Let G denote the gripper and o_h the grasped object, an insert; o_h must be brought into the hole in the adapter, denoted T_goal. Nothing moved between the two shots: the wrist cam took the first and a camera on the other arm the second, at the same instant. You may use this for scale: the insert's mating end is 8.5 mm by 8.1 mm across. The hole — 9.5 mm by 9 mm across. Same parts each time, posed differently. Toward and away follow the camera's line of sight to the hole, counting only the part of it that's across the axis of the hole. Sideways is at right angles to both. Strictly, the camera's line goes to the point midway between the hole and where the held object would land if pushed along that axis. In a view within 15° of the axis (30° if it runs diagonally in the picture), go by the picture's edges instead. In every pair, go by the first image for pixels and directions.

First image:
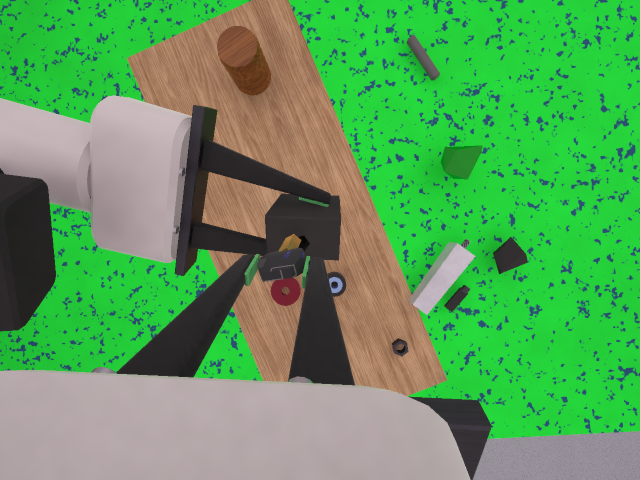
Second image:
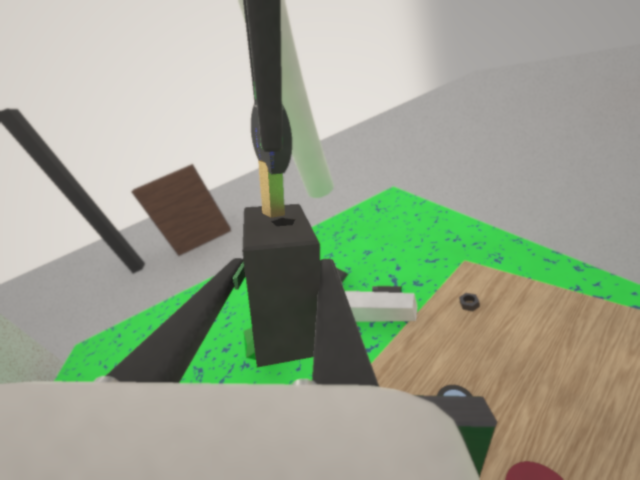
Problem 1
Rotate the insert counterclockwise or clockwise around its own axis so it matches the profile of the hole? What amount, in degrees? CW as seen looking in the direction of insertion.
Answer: 13 degrees clockwise

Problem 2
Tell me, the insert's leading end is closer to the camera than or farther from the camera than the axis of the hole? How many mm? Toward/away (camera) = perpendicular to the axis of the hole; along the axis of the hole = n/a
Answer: 2 mm closer
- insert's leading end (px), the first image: [293, 241]
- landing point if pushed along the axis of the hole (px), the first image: [294, 237]

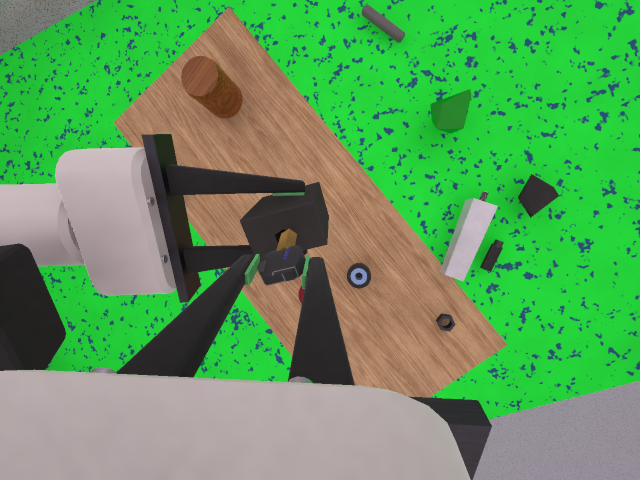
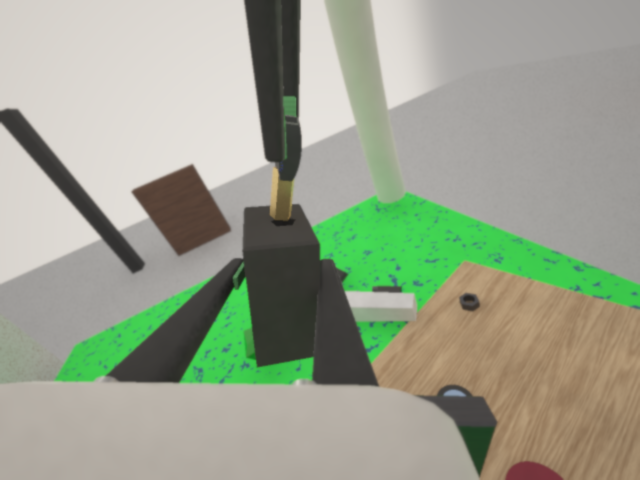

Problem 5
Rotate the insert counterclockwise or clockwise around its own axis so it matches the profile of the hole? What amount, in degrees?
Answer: 0 degrees

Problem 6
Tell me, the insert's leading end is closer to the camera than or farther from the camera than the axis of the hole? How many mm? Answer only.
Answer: 3 mm closer

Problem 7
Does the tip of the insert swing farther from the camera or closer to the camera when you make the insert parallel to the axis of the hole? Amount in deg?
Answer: 6 degrees farther
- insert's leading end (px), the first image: [289, 235]
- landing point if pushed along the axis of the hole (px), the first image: [289, 235]

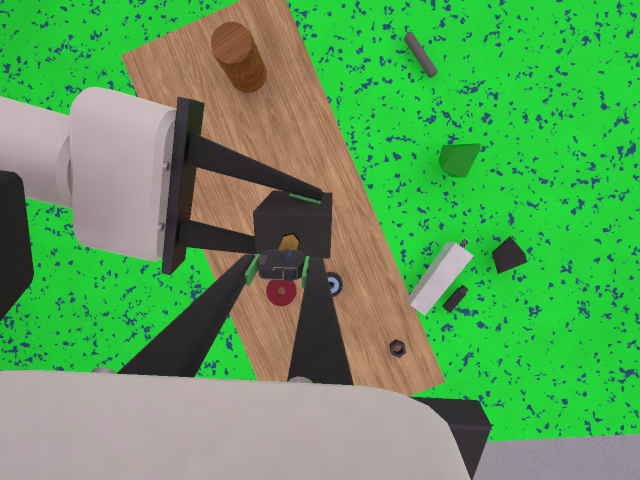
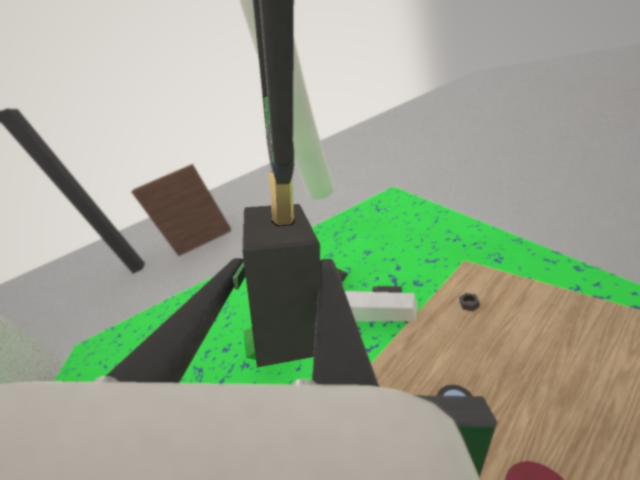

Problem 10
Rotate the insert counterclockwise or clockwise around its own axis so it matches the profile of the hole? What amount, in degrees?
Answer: 0 degrees

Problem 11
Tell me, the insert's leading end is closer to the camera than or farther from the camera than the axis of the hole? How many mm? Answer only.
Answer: 0 mm

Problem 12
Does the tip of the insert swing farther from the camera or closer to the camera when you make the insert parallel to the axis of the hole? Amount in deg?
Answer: 0 degrees
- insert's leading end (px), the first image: [290, 241]
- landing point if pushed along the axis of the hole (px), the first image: [290, 241]

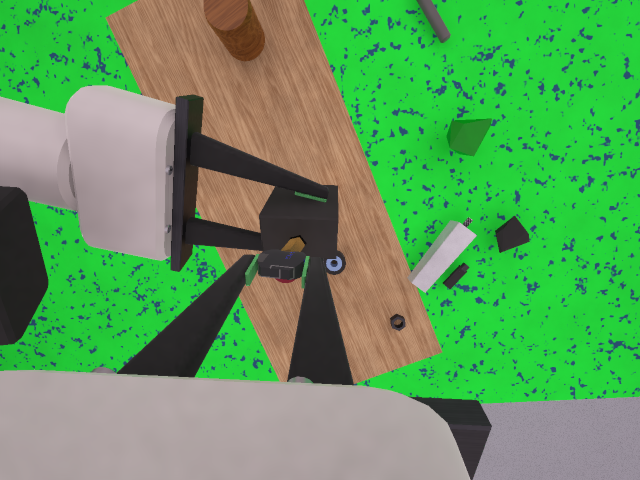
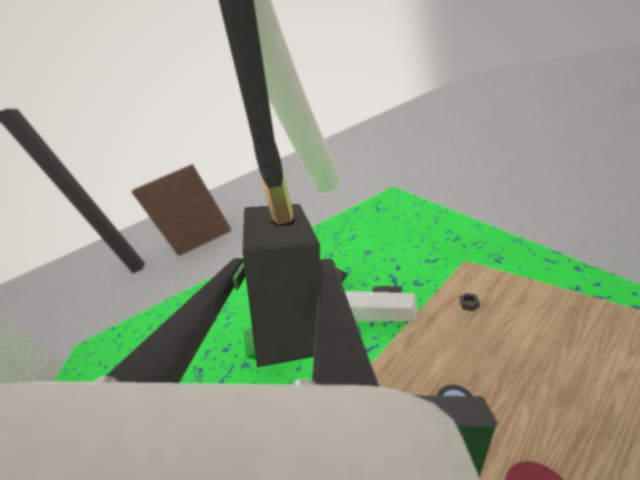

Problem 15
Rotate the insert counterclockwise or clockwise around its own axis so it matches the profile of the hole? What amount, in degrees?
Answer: 0 degrees

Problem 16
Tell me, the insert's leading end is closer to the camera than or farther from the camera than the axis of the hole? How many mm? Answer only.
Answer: 0 mm

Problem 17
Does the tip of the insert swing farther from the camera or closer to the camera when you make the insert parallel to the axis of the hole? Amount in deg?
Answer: 9 degrees closer
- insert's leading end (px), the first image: [297, 244]
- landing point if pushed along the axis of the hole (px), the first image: [297, 243]
